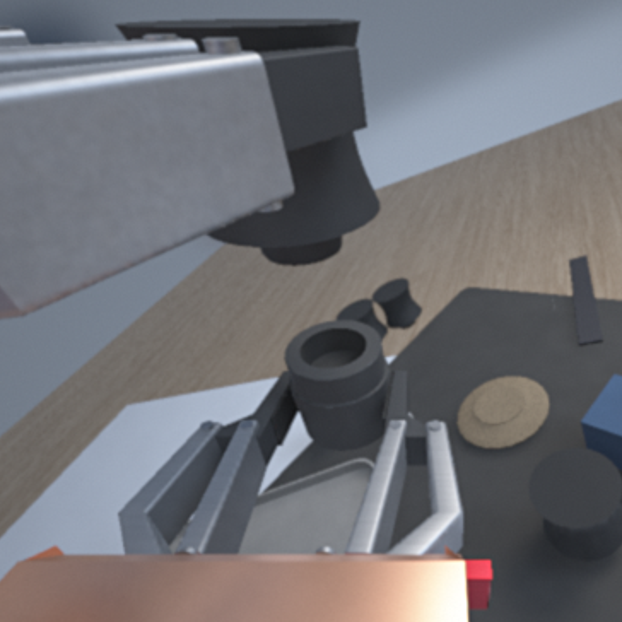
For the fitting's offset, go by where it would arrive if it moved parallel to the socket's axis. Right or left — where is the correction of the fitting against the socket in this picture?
Right

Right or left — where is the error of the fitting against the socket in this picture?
Left

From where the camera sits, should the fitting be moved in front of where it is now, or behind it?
behind
